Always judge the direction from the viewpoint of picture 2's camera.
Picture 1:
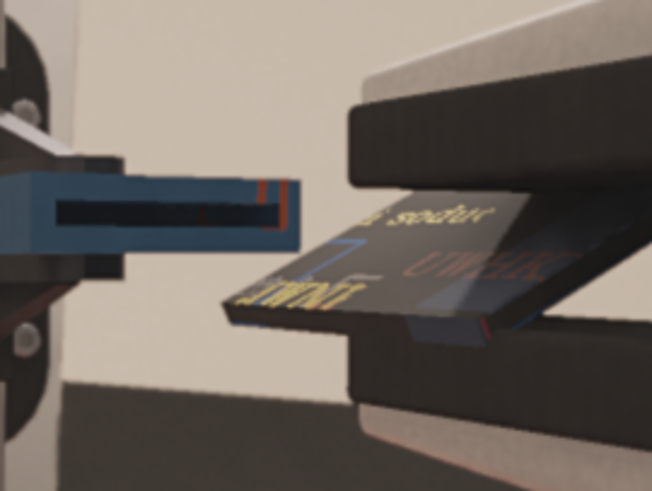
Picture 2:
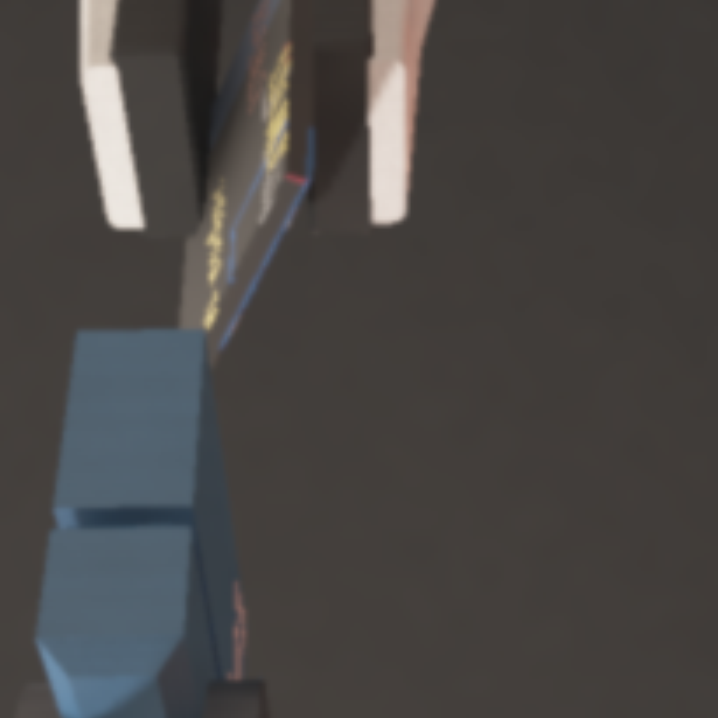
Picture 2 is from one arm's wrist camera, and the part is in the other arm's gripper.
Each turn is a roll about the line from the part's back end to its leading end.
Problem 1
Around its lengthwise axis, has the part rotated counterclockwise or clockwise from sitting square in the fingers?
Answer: Clockwise
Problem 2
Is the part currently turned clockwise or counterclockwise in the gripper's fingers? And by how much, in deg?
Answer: Clockwise, 26 degrees
